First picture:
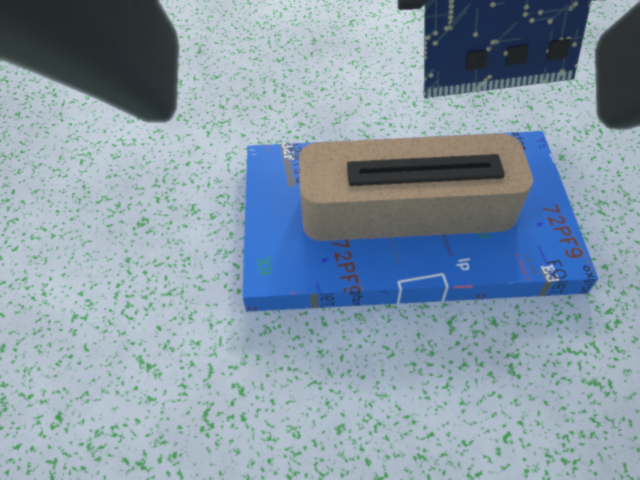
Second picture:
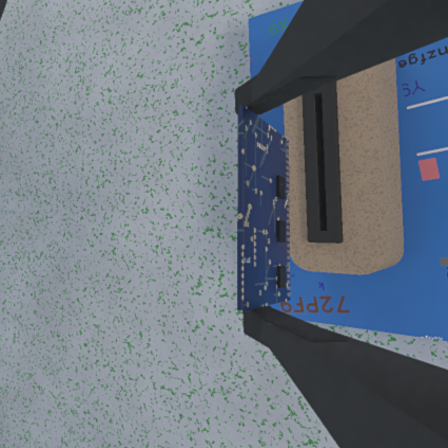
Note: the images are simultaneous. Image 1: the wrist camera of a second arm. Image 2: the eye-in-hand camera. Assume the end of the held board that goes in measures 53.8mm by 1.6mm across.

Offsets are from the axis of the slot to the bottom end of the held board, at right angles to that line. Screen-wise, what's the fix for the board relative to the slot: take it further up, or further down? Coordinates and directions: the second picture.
Take it further up on the screen.
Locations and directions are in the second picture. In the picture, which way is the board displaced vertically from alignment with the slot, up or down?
Down
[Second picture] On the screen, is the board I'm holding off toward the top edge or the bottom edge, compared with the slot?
bottom
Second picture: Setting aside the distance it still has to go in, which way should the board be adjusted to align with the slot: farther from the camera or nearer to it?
Farther
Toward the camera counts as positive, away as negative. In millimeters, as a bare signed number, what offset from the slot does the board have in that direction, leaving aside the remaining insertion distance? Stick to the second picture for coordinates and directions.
4.6
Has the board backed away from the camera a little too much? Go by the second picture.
No
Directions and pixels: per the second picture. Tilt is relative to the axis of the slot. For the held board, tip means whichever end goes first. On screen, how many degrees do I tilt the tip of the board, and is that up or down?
6.4°, up
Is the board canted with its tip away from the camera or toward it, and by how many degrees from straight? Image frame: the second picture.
Tip away from the camera, 7.9°
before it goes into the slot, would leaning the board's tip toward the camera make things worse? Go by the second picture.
no
